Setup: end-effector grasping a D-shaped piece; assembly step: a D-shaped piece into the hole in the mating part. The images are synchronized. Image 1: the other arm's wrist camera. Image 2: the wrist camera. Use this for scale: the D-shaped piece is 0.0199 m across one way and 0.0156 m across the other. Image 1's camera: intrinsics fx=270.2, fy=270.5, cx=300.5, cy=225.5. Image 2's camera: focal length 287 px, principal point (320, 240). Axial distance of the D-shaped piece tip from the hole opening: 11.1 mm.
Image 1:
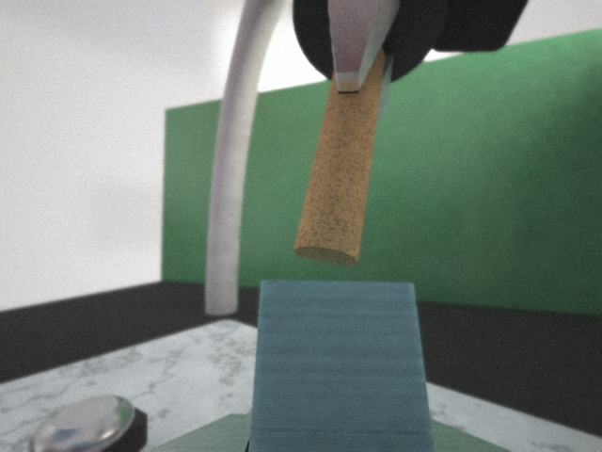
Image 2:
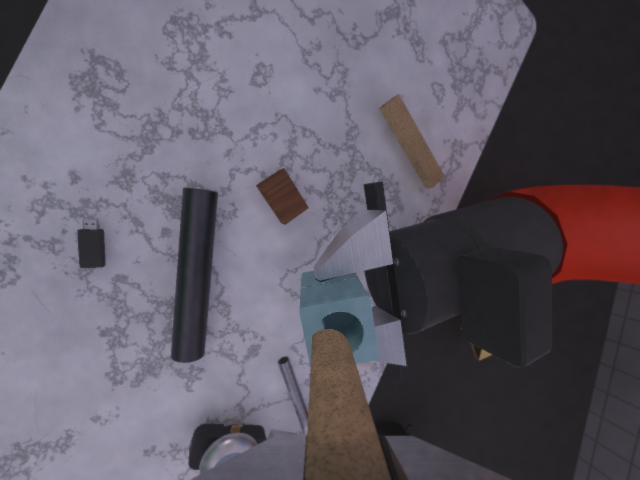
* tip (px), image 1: (325, 257)
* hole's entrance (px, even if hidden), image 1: (330, 291)
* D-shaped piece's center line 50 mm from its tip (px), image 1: (347, 129)
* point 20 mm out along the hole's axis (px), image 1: (328, 222)
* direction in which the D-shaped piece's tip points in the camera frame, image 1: [-0.20, 0.91, -0.35]
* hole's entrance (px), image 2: (339, 334)
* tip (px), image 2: (328, 351)
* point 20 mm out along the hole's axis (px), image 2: (345, 359)
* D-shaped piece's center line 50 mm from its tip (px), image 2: (335, 427)
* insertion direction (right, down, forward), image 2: [-0.05, -0.19, 0.98]
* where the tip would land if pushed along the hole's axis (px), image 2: (326, 338)
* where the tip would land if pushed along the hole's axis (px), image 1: (325, 294)
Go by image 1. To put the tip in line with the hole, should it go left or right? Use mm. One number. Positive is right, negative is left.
1.3
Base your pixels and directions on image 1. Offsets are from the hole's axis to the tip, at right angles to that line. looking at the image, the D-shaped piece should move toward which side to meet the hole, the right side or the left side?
the right side
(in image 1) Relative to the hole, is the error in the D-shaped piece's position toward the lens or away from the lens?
Away from the lens
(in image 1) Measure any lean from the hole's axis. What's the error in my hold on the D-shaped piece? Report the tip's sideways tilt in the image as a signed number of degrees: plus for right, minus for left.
-10°
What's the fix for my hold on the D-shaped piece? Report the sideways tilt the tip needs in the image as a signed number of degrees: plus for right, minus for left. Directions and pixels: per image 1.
10°
